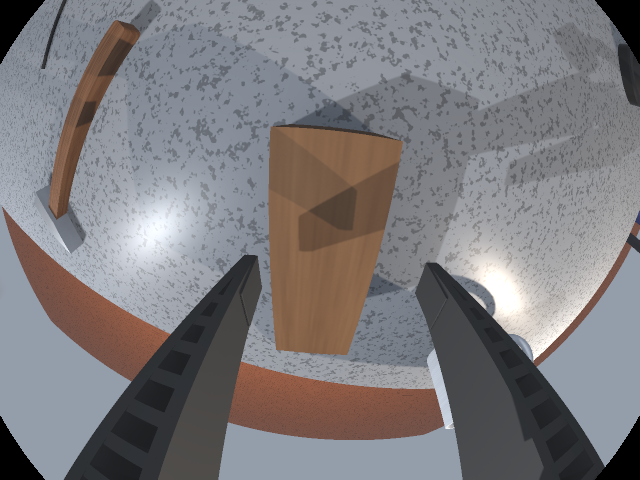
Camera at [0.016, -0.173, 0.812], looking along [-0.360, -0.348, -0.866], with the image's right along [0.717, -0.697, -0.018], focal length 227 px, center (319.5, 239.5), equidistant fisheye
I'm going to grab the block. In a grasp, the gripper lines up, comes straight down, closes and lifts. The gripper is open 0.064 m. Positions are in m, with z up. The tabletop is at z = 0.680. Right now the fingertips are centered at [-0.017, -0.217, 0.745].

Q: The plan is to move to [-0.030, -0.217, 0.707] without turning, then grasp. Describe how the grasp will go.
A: It's held firmly, and lifts cleanly.

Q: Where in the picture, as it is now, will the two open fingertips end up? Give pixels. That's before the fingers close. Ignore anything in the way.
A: [262, 241] and [378, 246]
